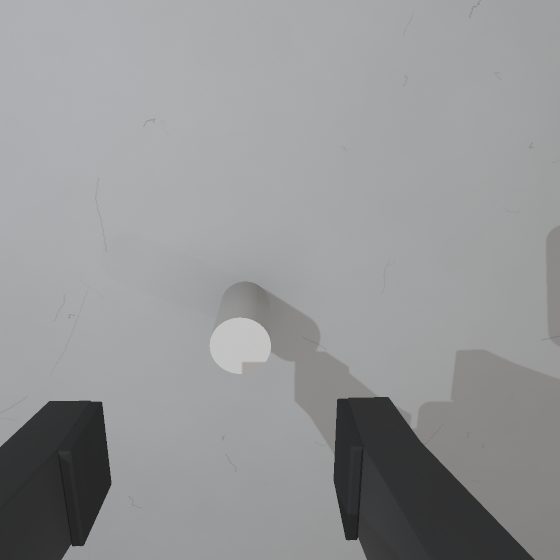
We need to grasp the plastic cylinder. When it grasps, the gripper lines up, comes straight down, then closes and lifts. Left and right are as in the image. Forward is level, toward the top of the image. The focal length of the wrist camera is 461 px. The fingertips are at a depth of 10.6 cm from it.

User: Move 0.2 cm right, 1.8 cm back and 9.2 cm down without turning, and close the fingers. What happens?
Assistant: It's held firmly, and lifts cleanly.
